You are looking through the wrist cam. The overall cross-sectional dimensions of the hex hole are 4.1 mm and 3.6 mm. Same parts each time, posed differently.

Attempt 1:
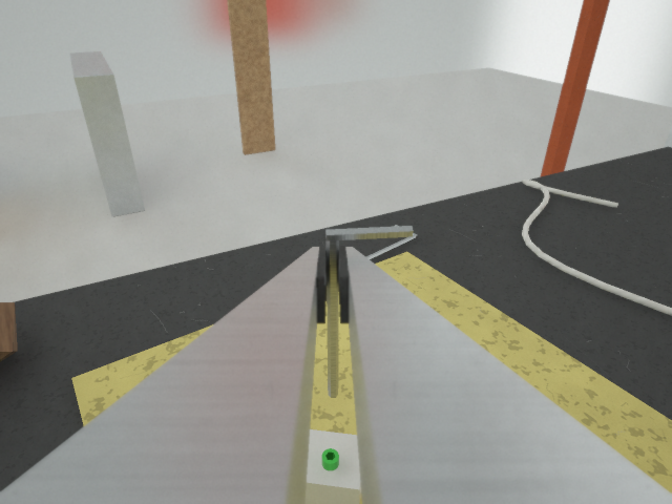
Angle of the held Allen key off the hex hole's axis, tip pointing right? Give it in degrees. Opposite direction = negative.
0
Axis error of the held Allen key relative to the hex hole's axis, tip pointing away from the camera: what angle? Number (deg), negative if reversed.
0
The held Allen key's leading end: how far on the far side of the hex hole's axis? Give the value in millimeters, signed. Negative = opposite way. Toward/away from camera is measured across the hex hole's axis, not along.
1
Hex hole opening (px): (330, 456)

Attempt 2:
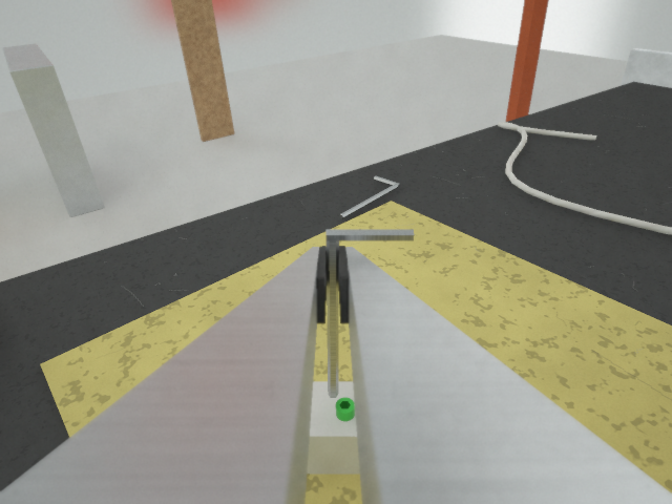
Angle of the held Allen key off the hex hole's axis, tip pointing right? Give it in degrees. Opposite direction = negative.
-3
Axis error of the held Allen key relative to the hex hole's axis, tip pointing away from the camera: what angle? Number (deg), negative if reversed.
-2
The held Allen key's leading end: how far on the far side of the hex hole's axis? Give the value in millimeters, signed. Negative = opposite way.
4
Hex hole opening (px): (345, 405)

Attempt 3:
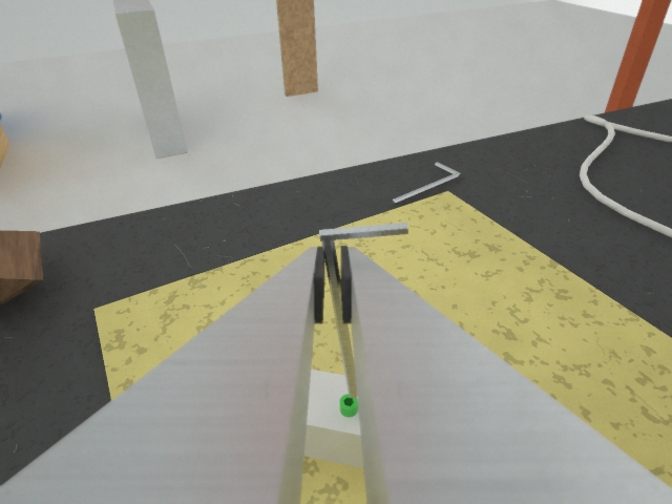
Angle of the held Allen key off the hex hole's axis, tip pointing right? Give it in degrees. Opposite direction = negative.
7
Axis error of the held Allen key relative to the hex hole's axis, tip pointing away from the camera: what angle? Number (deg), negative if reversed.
-6
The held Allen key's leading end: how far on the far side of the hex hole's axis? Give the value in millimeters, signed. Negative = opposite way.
0
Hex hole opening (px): (348, 401)

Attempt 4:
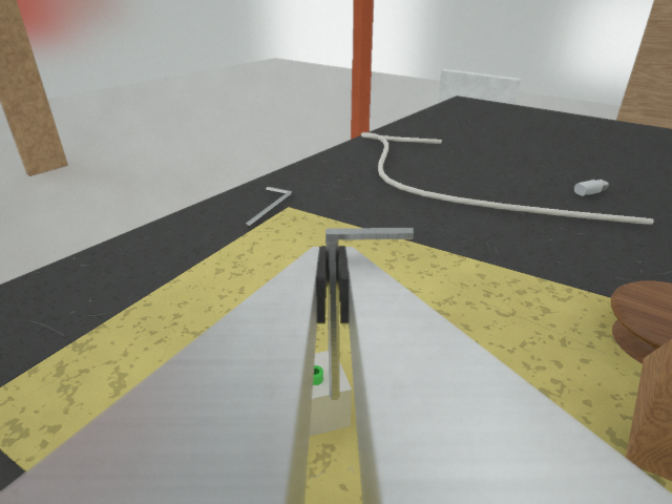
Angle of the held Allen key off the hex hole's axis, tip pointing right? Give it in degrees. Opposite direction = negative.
1
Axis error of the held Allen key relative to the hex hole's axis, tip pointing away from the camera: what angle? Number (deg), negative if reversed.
-1
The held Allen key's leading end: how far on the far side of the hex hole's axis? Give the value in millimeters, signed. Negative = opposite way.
-23
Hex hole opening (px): (315, 371)

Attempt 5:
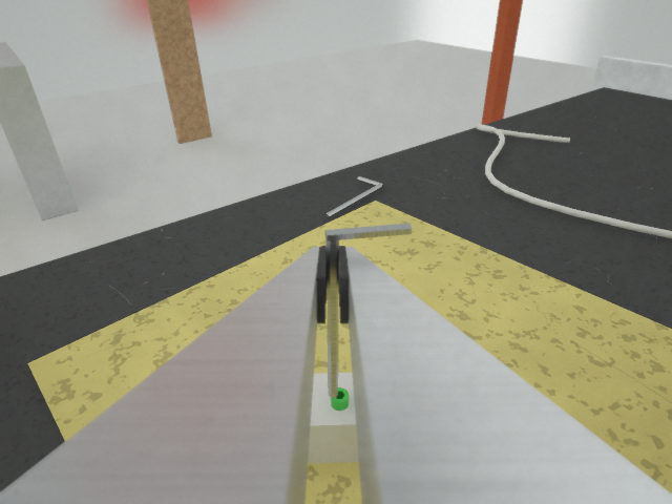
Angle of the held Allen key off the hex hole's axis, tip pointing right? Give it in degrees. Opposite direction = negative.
-2
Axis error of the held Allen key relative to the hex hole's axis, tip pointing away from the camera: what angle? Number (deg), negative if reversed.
-2
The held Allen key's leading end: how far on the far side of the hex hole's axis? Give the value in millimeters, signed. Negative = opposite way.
-2
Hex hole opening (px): (339, 394)

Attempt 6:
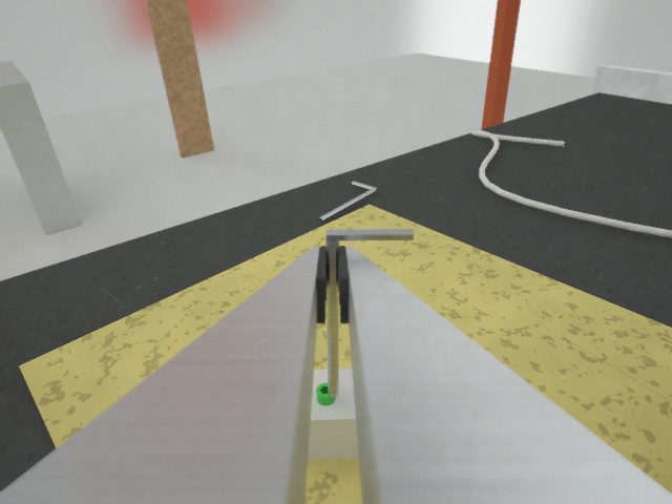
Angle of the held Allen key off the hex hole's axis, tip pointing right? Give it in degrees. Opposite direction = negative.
-2
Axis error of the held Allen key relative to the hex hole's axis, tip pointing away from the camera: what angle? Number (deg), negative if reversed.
0
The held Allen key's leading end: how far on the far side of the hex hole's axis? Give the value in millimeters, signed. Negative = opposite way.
-3
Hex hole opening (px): (325, 390)

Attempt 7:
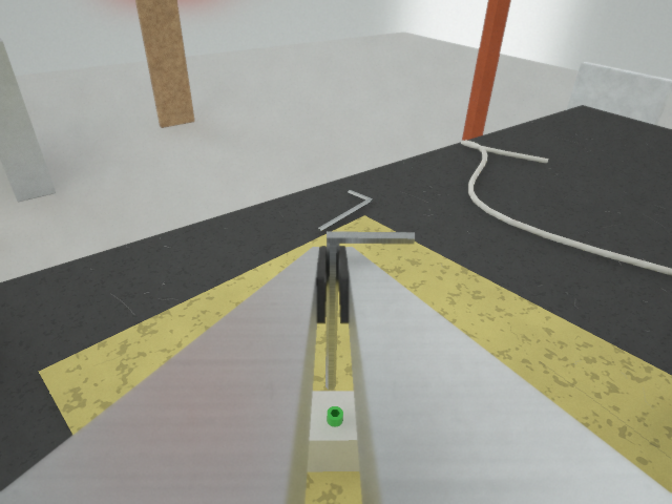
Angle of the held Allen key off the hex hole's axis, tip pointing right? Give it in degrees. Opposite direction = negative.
0
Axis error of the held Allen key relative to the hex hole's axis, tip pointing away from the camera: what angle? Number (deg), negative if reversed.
1
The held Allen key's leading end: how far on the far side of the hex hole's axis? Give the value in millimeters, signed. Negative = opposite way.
-8
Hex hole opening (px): (335, 413)

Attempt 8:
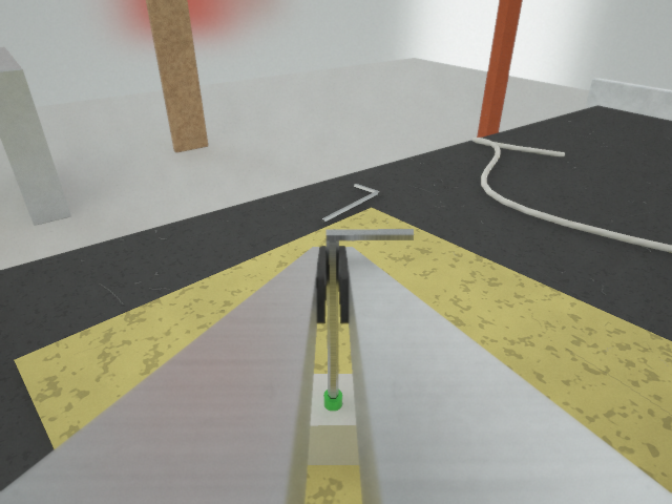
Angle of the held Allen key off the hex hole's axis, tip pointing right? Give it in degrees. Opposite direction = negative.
0
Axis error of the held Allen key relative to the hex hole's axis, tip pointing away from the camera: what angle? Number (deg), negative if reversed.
0
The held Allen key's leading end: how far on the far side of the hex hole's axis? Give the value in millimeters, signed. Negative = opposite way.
0
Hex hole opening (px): (333, 395)
